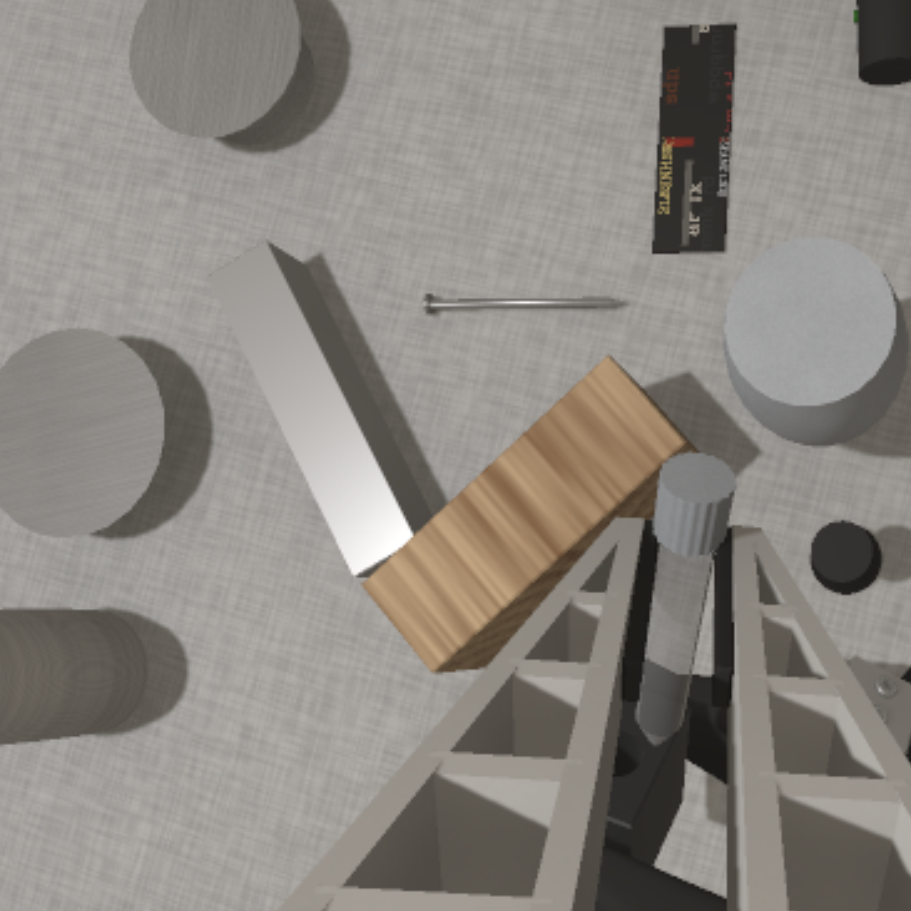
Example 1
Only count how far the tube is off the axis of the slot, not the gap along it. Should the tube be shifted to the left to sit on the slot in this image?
Yes
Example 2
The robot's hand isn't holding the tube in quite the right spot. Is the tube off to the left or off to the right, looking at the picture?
It's off to the right.
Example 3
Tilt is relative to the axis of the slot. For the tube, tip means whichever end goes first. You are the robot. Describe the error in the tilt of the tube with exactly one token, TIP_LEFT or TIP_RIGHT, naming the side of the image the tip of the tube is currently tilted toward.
TIP_LEFT
